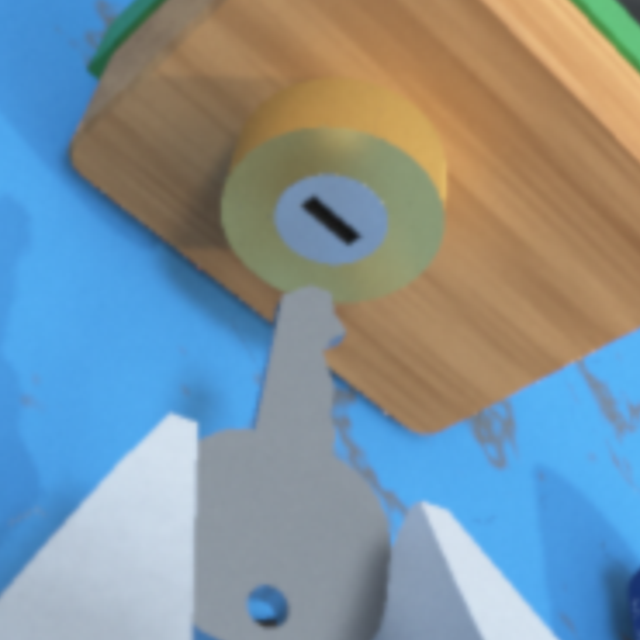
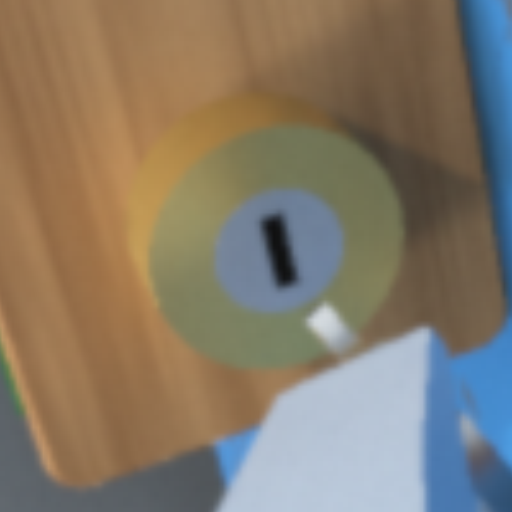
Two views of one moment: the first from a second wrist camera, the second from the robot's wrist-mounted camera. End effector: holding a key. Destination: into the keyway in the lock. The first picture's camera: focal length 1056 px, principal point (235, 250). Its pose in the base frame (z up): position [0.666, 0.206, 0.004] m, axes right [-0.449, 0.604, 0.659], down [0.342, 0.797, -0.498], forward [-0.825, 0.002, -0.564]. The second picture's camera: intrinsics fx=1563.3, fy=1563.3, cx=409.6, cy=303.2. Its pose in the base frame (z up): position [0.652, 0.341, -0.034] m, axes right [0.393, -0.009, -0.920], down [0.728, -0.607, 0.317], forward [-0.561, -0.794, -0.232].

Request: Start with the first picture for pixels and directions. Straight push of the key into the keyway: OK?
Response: No. Tilt the key's back end 5° toward the viewer, pivoting on its tip. Turn it 23° clockwise, as seen from its back end. Shift the key 1 mm away from the viewer. Then guide it straight in.

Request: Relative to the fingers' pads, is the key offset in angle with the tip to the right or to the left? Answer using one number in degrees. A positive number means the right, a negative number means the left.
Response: -1
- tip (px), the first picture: (317, 294)
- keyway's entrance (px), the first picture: (331, 220)
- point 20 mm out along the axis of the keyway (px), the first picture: (314, 329)
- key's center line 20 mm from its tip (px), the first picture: (292, 435)
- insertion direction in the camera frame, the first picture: [0.16, -0.64, 0.75]
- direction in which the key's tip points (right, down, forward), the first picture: [0.18, -0.70, 0.69]
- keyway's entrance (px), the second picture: (279, 251)
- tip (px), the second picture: (319, 319)
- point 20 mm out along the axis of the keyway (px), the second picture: (337, 330)
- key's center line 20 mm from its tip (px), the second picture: (401, 400)
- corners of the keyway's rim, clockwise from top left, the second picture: (258, 219), (282, 211), (299, 282), (276, 290)
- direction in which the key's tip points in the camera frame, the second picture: [-0.42, -0.35, 0.84]
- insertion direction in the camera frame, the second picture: [-0.35, -0.41, 0.84]
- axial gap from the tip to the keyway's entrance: 15 mm
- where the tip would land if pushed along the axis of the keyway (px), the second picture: (276, 260)
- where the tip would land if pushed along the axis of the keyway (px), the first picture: (329, 214)
